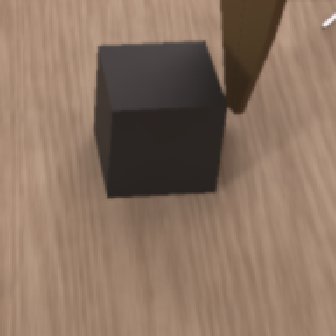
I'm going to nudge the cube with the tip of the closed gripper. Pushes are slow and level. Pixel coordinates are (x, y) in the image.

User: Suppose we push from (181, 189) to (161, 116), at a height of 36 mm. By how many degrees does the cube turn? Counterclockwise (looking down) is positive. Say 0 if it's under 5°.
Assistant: 0
